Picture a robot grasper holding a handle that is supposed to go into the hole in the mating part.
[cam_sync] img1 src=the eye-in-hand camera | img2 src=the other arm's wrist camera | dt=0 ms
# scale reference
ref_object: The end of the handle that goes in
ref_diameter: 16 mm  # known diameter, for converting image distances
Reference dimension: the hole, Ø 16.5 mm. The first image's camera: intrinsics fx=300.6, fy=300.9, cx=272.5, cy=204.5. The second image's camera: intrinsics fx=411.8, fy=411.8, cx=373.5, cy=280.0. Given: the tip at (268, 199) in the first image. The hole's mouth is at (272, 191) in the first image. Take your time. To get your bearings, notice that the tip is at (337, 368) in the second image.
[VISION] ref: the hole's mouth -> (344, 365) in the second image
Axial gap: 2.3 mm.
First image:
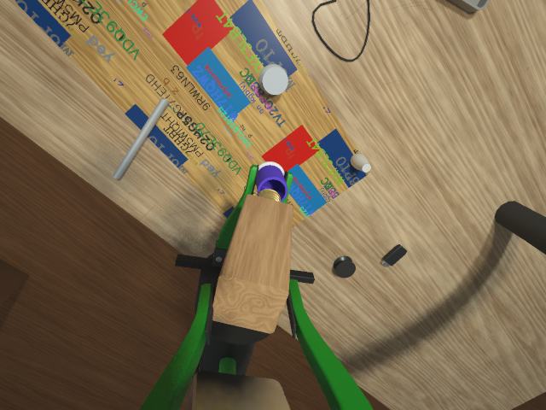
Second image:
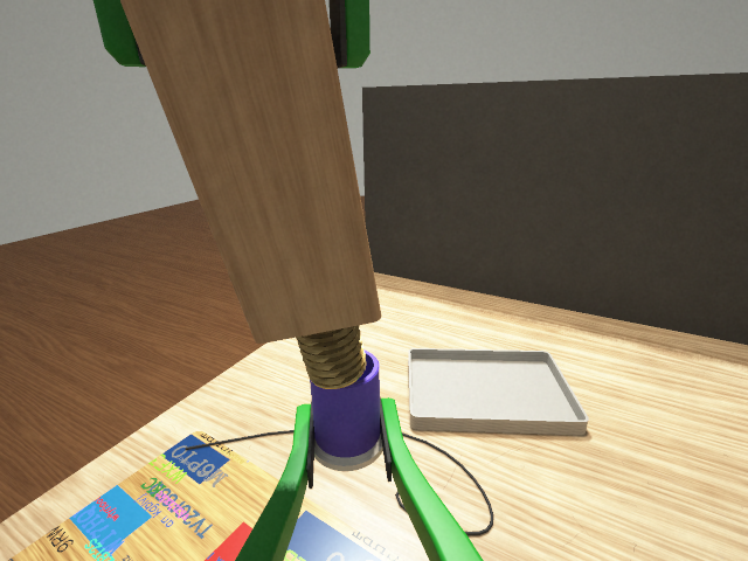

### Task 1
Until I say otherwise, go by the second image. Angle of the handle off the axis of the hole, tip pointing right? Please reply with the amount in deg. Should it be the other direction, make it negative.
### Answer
9

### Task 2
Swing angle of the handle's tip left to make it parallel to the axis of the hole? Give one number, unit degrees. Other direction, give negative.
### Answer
9

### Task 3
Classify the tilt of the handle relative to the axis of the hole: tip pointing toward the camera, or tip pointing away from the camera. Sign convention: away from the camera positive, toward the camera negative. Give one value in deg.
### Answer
7

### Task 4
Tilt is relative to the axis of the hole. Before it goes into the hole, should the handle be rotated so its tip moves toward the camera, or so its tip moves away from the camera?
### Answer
It should be rotated so its tip moves toward the camera.

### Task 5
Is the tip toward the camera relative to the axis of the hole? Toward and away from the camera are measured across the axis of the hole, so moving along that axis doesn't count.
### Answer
Yes

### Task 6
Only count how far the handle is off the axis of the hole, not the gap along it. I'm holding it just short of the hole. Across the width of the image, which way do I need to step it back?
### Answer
To the right.

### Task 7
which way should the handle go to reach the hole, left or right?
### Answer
right

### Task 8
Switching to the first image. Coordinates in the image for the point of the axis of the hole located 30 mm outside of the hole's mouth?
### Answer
(277, 213)

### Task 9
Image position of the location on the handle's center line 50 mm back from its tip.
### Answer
(258, 249)

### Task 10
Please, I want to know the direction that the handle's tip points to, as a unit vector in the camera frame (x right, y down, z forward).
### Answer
[0.09, -0.52, 0.85]

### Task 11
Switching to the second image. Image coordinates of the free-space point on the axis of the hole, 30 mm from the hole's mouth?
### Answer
(338, 264)

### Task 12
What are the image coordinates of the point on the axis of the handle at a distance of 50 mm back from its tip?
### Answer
(288, 187)

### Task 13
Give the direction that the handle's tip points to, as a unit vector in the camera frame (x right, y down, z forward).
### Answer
[0.15, 0.84, 0.52]

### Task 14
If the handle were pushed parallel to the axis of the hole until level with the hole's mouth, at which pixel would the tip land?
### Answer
(338, 375)

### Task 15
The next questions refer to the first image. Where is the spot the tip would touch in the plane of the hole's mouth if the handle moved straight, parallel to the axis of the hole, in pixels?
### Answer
(268, 197)

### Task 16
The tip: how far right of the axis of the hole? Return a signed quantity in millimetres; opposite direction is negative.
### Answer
-3.4

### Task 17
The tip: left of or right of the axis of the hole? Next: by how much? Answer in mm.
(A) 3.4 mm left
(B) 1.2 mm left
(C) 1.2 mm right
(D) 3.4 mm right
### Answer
A
